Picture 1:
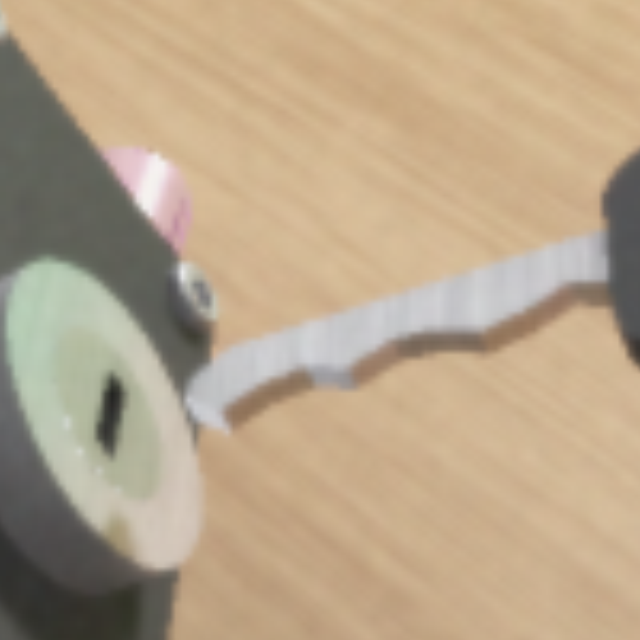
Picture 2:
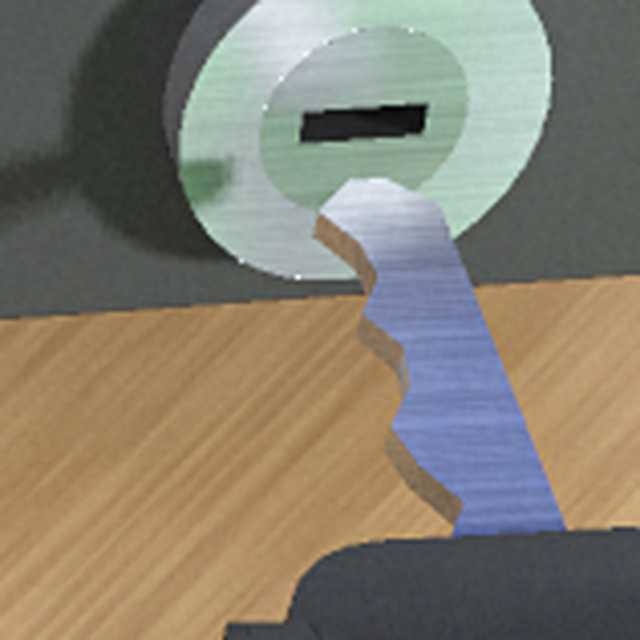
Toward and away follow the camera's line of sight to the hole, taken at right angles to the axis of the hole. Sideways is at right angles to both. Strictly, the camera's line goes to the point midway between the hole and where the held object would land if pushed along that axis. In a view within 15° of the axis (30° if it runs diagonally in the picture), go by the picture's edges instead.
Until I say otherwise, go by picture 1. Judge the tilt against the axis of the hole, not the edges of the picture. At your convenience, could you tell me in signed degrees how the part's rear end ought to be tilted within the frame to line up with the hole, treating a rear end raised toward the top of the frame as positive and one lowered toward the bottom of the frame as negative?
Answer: +7°

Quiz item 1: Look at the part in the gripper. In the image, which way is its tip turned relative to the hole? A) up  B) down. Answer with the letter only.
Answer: A

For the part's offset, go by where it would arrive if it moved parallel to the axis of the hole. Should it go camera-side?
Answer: No.

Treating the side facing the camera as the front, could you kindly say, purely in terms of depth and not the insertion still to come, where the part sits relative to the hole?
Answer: In front of it

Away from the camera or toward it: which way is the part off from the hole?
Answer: toward

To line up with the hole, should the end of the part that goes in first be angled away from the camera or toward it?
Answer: away

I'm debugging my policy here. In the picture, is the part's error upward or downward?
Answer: Downward

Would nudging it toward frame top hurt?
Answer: No

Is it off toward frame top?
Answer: No
